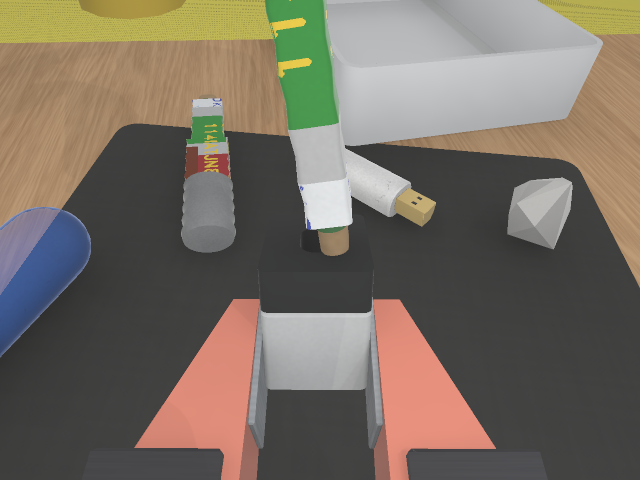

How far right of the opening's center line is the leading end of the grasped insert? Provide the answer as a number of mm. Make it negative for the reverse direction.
3
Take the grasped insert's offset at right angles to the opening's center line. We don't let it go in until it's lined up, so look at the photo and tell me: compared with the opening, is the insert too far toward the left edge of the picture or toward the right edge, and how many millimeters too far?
Toward the right edge, 3 mm
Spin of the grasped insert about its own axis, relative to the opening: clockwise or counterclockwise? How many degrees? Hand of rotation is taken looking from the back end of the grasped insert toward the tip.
Clockwise, 2°
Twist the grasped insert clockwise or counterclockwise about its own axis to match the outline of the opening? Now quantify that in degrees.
Counterclockwise, 2°
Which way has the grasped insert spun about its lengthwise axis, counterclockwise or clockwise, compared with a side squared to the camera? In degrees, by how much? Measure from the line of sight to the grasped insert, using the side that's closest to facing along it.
Clockwise, 5°
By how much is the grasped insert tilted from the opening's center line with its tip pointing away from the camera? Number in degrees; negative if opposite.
2
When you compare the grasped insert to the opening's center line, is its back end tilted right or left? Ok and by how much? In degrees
Left, 9°
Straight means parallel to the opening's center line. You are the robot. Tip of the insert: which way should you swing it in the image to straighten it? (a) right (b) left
b
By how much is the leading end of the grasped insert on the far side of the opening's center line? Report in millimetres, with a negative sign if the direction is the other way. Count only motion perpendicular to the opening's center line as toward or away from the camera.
-3
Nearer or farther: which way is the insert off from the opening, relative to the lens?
Nearer
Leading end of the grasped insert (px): [335, 243]
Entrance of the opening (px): [316, 239]
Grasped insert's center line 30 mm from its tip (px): [304, 43]
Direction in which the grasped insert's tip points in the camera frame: [0.15, 0.87, 0.48]
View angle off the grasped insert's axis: 61°
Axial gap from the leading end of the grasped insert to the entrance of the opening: 1 mm
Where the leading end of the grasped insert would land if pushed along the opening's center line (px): [335, 247]
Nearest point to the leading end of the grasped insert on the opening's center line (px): [316, 235]
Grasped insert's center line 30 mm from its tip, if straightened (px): [338, 39]
